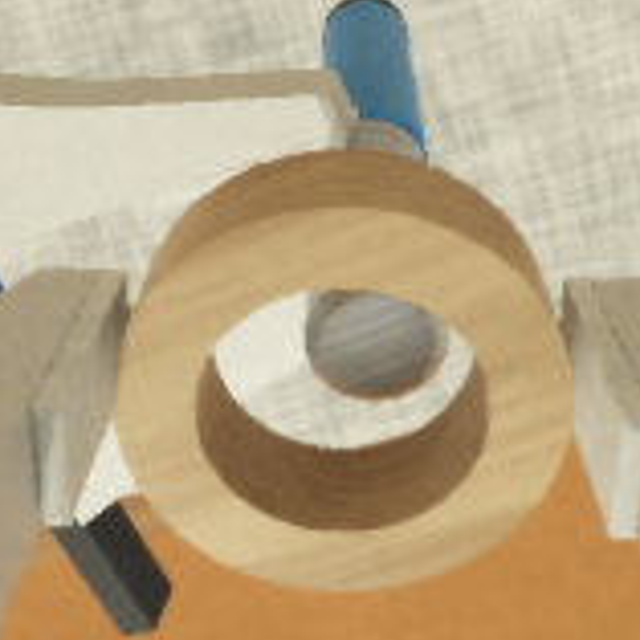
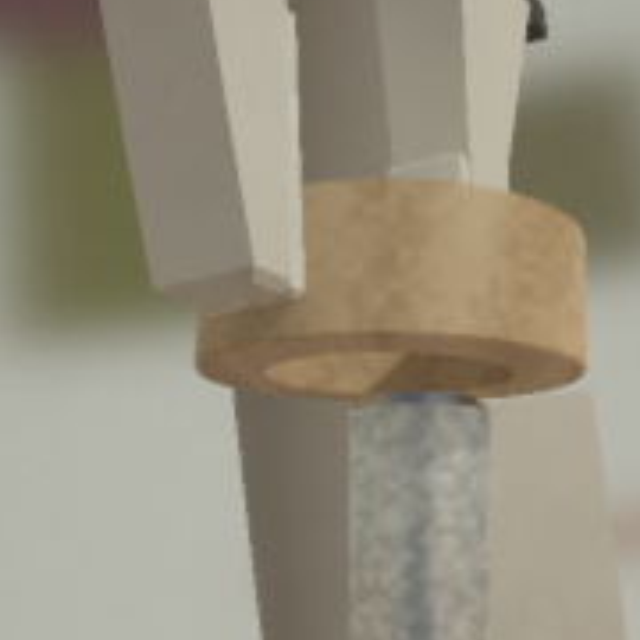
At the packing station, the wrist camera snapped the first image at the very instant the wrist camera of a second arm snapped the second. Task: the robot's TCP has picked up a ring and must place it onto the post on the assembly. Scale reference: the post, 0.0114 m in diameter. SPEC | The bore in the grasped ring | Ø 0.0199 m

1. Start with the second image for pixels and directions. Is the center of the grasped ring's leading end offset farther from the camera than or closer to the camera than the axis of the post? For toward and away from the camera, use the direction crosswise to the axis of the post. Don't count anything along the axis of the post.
Closer
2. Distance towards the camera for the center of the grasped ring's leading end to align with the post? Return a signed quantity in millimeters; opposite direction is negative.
-1.7
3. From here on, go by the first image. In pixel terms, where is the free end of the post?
(376, 346)
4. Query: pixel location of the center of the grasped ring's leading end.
(344, 339)
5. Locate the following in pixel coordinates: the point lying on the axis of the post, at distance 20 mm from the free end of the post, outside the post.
(381, 500)
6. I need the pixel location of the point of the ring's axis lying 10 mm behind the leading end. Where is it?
(342, 410)
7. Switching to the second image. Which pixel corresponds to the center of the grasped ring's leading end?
(390, 375)
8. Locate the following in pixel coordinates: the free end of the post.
(420, 399)
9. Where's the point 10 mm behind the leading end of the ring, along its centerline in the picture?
(391, 255)
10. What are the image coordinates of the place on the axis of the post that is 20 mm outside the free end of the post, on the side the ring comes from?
(420, 168)
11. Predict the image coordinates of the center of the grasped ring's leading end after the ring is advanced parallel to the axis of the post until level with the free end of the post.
(390, 395)
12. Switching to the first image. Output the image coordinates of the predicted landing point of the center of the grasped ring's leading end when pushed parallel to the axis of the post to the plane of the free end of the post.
(344, 329)
